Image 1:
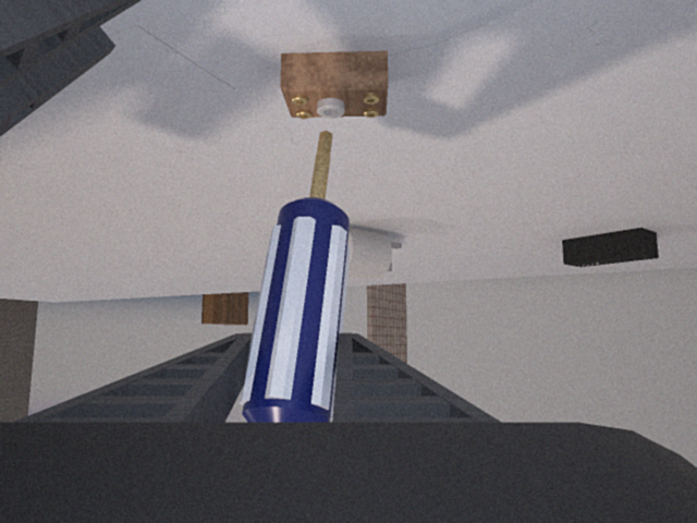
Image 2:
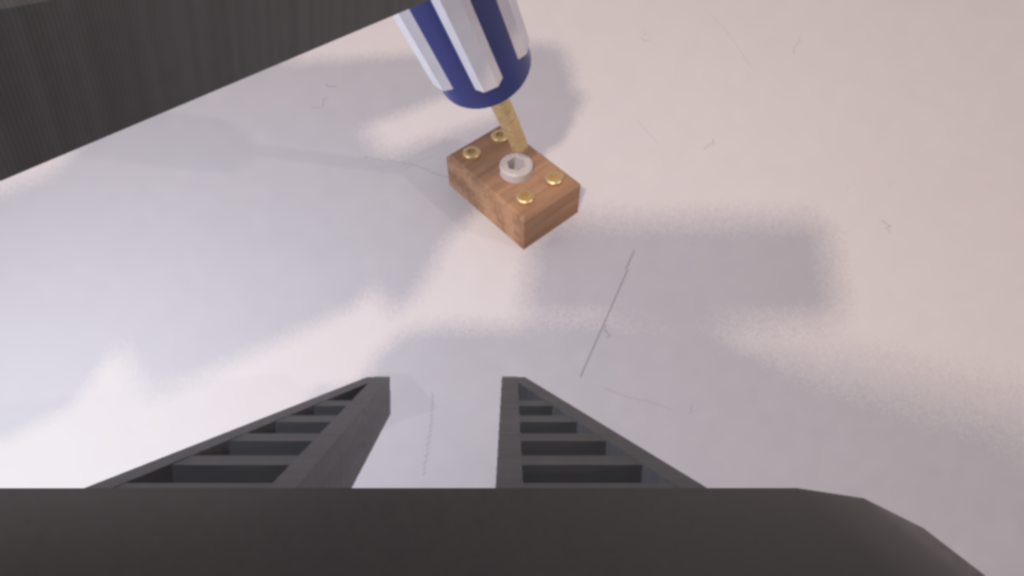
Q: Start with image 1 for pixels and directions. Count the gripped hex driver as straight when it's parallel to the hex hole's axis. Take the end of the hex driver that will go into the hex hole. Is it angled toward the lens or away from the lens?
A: Away from the lens
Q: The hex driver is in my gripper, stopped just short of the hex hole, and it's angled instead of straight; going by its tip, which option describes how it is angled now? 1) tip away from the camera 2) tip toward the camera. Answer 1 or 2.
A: 1
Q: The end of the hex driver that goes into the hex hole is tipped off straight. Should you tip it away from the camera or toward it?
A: toward
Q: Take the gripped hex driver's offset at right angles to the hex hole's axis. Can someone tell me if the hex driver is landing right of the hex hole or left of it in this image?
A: It's landing left of it.
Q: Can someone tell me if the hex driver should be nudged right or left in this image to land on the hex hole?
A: It should be nudged right.
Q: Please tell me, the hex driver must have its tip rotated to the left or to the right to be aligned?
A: To the left.
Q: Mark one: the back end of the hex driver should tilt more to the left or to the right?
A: right
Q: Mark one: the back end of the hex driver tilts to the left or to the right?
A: left
